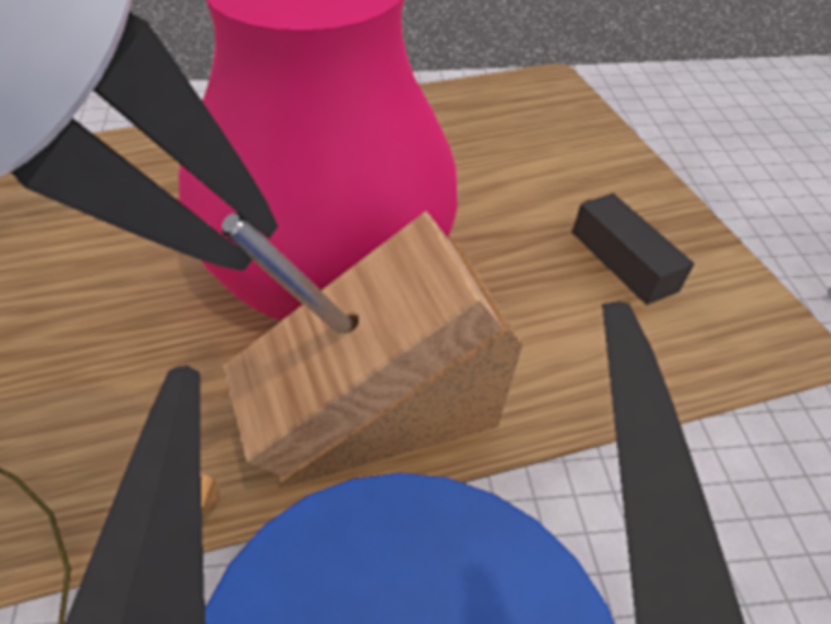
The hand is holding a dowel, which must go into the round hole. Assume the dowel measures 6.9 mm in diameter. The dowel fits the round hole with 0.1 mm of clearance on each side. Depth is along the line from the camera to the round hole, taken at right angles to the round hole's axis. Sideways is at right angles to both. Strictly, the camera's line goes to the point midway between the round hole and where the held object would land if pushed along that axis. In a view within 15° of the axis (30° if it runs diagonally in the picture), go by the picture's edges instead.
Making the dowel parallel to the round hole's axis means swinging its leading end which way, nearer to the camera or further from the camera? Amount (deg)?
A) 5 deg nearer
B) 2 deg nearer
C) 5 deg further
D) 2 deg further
A

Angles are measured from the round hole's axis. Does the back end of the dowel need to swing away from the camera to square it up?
Yes
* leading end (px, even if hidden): (342, 325)
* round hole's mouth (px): (349, 322)
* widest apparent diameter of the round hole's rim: 21 px
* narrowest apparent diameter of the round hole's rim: 15 px
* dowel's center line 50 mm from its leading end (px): (257, 247)
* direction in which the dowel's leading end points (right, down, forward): [0.43, 0.34, 0.83]
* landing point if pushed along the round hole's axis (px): (345, 327)
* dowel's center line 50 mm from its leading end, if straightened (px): (243, 246)
